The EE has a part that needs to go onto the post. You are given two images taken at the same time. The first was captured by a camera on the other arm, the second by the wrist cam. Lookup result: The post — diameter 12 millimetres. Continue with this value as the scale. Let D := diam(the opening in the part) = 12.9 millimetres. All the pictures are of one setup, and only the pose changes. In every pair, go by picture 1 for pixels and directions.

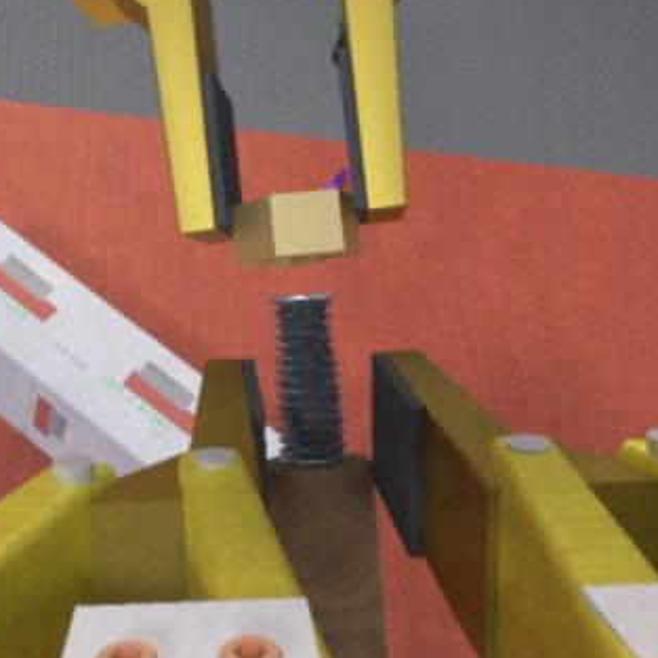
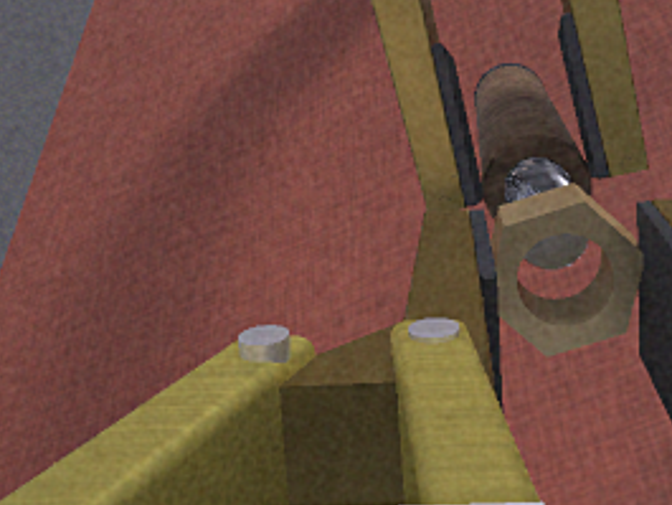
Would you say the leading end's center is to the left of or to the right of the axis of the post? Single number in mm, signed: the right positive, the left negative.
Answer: 0.1
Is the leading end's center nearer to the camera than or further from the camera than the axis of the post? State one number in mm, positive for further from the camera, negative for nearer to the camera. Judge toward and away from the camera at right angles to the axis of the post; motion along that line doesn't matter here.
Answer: 1.5
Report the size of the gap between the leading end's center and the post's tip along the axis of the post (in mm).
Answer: 6.0 mm

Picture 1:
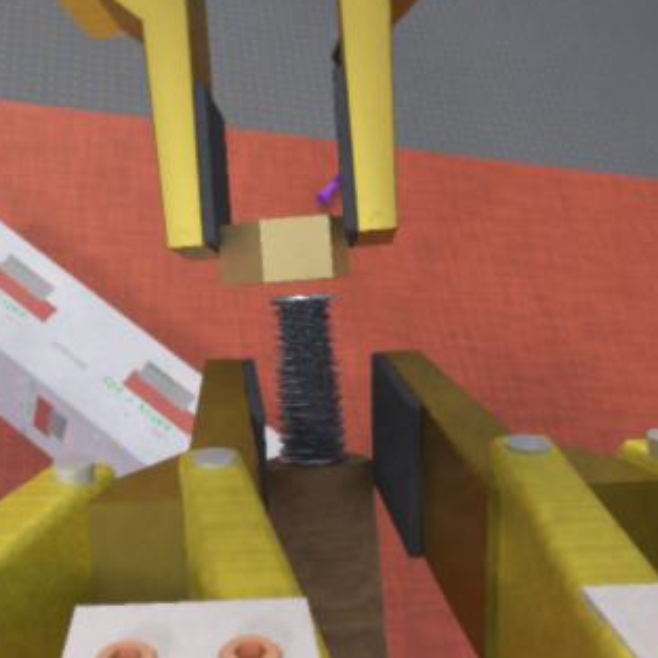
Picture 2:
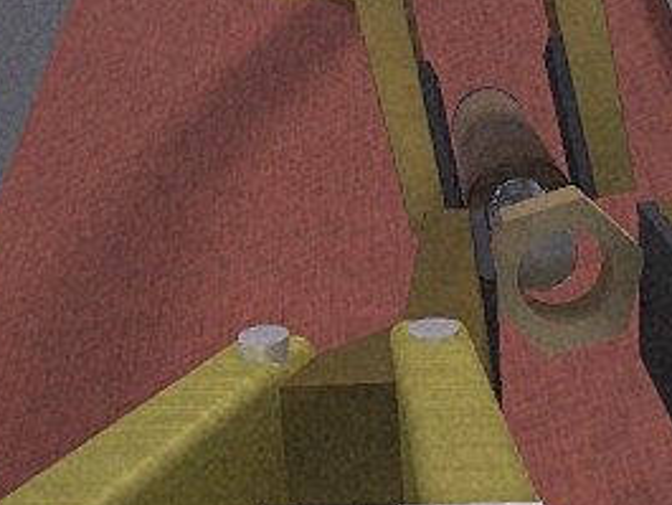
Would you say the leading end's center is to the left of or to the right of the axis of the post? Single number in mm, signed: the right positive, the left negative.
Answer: -2.3
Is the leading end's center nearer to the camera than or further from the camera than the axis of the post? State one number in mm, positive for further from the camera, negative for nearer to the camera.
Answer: 0.2
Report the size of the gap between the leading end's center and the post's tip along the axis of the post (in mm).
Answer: 2.5 mm

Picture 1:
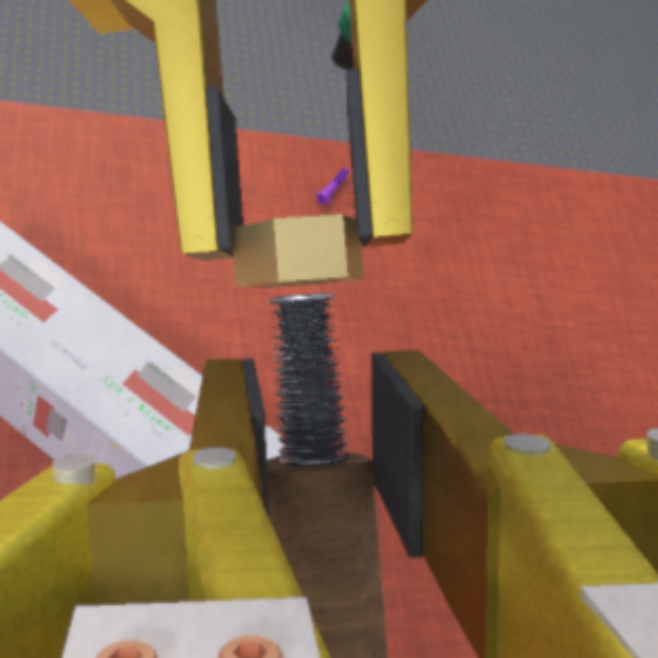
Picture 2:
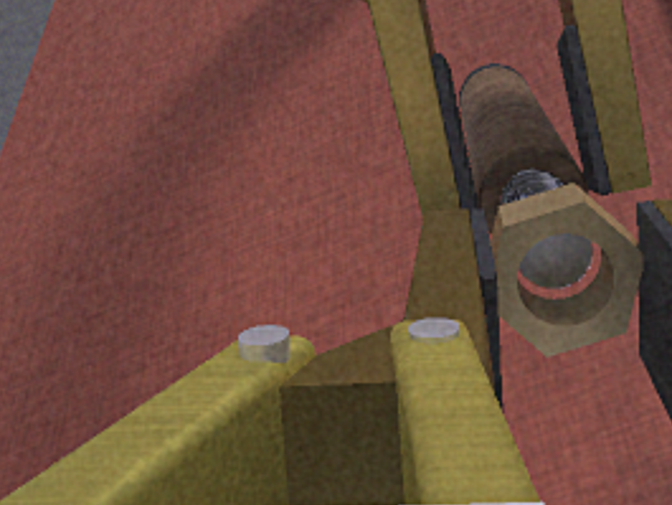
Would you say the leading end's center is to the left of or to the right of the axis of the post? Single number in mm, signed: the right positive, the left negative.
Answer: 0.0
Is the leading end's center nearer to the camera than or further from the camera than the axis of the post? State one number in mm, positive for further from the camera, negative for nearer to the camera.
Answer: -0.2
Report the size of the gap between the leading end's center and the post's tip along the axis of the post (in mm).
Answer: 1.9 mm

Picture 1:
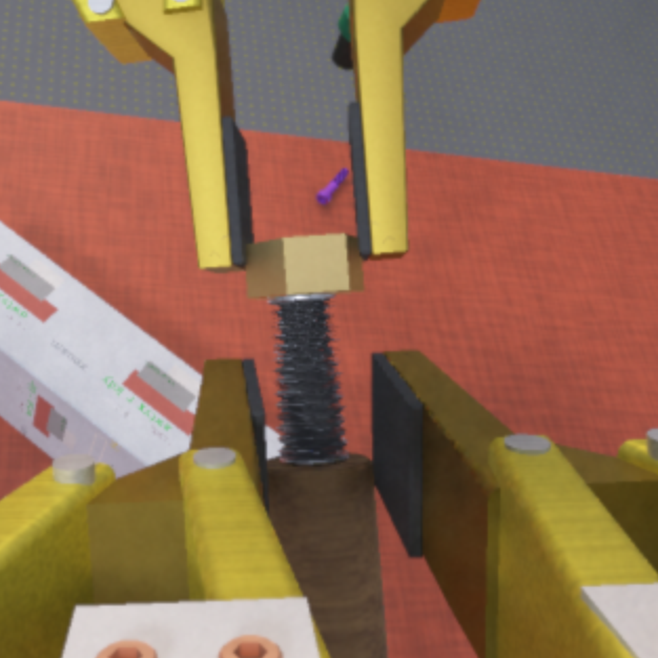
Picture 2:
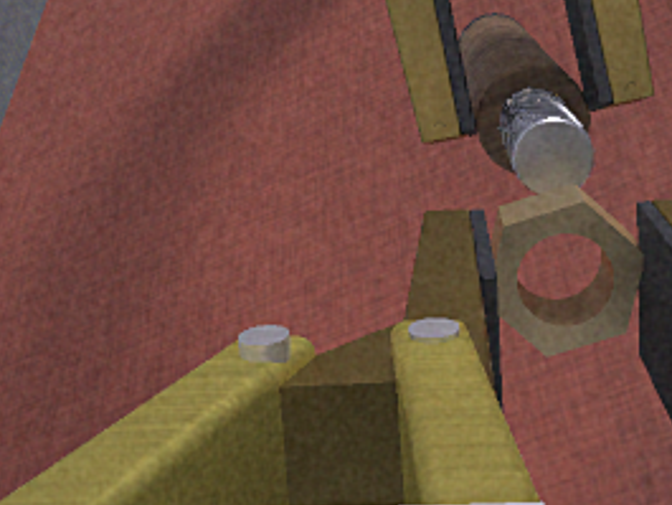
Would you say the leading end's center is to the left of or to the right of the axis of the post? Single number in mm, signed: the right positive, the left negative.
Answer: 0.9
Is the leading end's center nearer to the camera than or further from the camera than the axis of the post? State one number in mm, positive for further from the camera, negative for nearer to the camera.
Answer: 14.2
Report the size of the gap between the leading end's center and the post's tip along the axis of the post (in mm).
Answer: 0.1 mm

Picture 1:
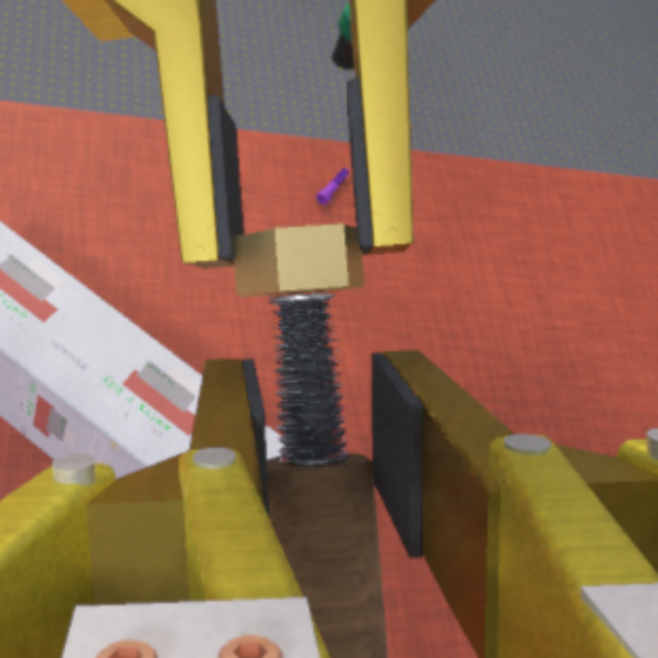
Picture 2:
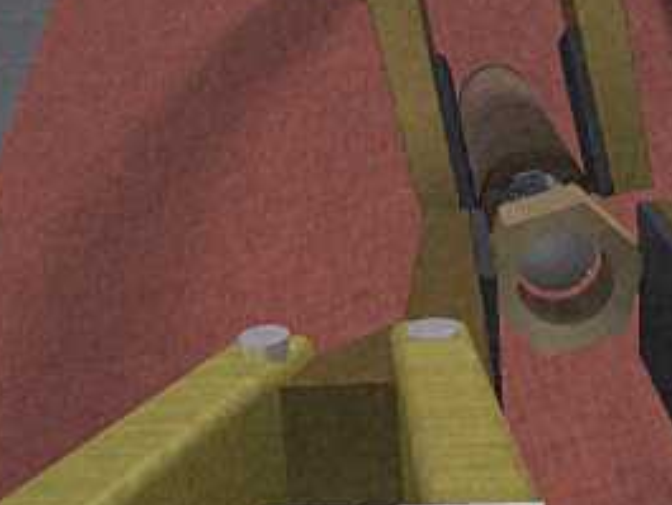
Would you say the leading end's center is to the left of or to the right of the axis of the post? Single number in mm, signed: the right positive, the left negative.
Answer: 0.0
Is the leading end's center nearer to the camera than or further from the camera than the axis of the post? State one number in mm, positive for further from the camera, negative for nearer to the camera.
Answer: 0.0
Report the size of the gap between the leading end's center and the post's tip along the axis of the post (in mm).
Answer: 0.4 mm

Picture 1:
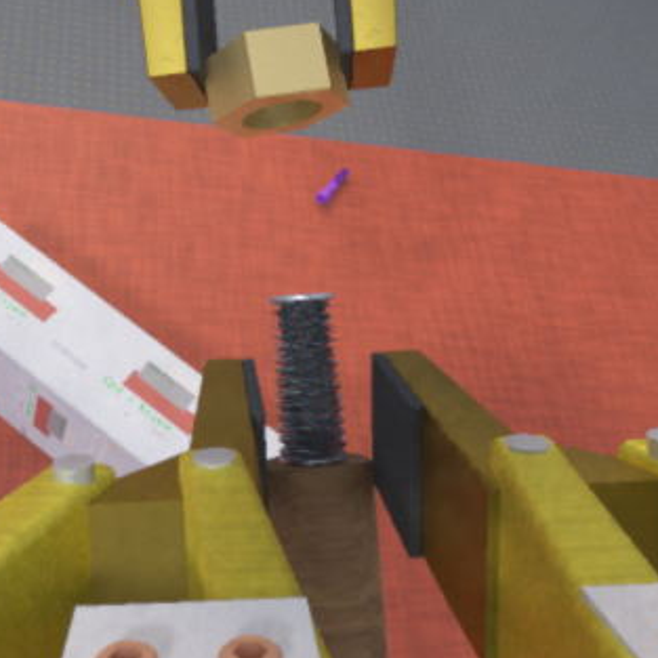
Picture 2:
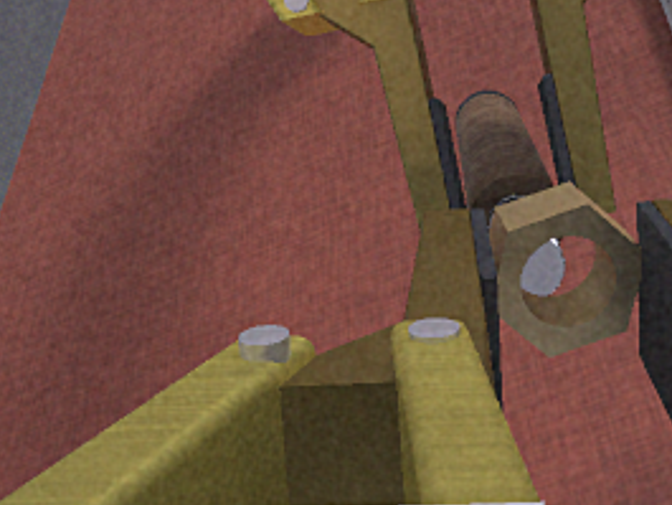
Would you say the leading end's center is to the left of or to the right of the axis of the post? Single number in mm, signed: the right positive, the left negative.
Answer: -0.9
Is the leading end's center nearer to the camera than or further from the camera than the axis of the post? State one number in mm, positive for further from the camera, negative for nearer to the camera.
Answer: -11.9
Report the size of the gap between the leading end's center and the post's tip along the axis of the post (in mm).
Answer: 28.1 mm
